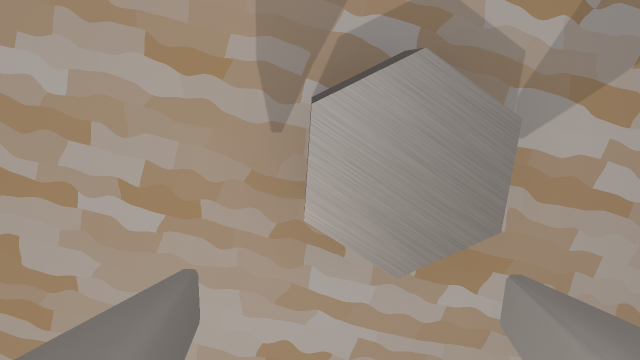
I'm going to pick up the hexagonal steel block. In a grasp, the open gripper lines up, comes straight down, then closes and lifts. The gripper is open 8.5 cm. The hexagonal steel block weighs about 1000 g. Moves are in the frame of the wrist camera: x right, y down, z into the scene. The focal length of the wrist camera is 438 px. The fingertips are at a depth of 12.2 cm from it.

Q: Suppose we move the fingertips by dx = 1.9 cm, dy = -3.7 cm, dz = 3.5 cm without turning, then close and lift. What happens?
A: It's held firmly, and lifts cleanly.

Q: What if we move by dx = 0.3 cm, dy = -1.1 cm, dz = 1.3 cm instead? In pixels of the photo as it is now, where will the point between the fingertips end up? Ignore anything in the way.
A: [357, 250]

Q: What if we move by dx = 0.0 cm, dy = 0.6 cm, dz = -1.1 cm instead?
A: [355, 335]

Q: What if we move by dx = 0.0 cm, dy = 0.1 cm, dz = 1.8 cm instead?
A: [348, 285]

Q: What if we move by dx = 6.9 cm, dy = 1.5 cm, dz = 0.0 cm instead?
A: [600, 353]

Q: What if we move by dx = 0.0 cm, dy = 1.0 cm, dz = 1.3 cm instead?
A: [349, 320]

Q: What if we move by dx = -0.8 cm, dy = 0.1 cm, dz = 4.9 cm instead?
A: [323, 266]
